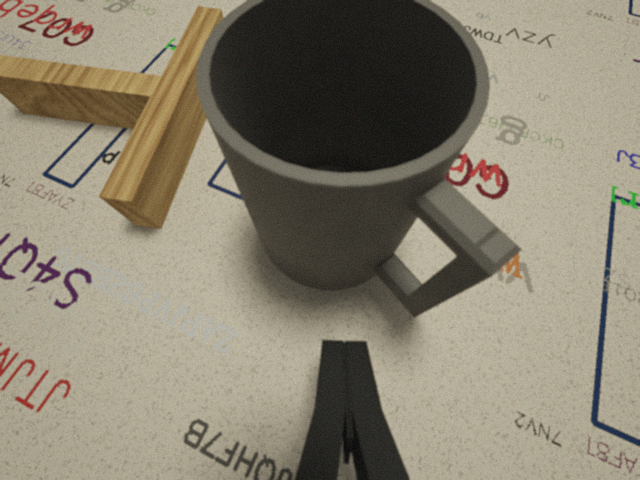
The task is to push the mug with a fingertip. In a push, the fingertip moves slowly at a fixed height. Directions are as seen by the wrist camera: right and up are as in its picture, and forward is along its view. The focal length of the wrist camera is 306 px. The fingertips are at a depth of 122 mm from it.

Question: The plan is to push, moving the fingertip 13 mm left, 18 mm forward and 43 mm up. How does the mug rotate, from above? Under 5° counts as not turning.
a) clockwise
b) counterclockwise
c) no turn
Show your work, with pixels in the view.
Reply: The push goes from (343, 354) to (310, 246).
In the view, it goes mostly up.
The center of mass is at (341, 188). Projected to the push's height, it's at (339, 204).
The push's line passes left of the center of mass.
Pushing up, left of the center of mass, turns it clockwise.
Answer: a
